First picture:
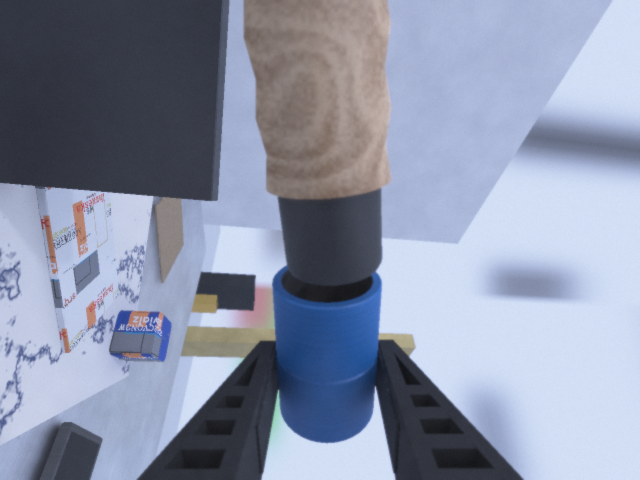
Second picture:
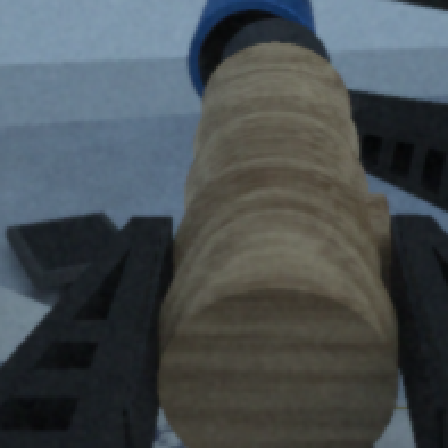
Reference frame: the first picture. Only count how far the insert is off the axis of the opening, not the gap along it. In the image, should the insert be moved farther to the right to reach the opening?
No

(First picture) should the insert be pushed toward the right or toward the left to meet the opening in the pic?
toward the left

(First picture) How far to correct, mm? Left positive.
1.9 mm

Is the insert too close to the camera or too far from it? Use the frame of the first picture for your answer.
Too close

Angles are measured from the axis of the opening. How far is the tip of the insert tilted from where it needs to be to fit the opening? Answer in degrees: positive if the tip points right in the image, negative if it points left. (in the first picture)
+5°

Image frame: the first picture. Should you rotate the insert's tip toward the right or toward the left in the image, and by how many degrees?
Toward the left, 5°
